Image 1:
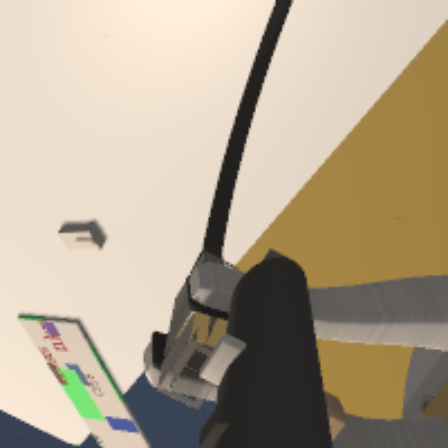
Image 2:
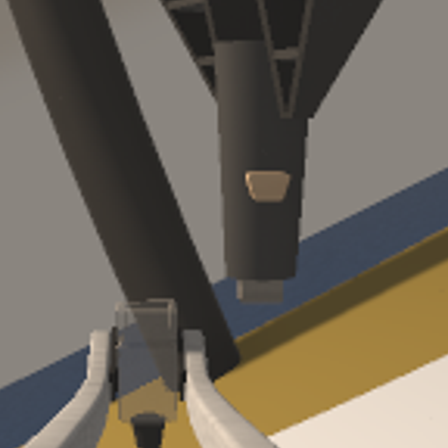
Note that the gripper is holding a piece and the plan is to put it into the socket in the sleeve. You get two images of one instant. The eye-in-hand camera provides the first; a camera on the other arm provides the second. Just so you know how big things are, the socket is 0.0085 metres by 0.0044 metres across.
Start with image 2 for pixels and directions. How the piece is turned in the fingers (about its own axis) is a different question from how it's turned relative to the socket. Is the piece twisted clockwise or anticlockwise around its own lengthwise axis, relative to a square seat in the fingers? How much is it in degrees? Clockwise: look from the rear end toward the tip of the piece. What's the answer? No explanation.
30° clockwise
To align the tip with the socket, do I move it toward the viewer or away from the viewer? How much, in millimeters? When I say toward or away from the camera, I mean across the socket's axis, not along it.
1.0 mm toward
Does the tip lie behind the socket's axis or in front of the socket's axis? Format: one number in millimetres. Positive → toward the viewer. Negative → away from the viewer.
-1.0
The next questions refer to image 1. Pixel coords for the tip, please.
(268, 274)
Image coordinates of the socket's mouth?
(194, 375)
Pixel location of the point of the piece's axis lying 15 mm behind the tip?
(268, 348)
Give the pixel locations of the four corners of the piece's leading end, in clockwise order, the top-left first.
(270, 248), (293, 260), (266, 299), (243, 288)
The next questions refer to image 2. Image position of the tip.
(260, 301)
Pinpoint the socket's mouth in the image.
(146, 305)
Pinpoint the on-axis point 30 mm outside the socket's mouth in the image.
(145, 149)
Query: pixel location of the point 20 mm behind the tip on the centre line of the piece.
(262, 198)
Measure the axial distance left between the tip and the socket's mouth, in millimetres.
0.8
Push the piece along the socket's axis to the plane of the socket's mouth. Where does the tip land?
(259, 304)
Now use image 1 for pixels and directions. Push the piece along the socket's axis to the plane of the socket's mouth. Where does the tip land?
(268, 270)
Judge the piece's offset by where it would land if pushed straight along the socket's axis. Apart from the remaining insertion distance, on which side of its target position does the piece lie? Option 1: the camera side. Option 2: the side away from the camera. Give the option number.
1
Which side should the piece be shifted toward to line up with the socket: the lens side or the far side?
the far side
